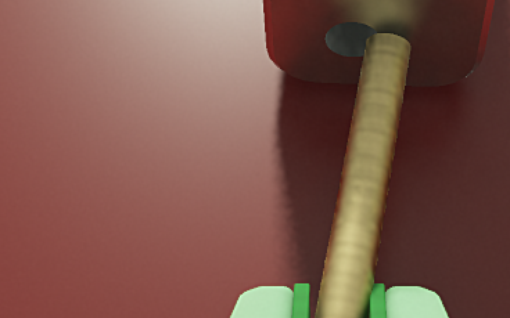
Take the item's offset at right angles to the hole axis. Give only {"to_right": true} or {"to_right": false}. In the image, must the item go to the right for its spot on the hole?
{"to_right": false}
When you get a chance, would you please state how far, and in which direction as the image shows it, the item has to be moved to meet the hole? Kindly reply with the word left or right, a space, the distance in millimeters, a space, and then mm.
left 3.4 mm
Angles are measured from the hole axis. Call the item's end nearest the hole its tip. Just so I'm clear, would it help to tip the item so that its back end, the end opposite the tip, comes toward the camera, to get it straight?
Yes
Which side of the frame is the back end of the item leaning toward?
Left
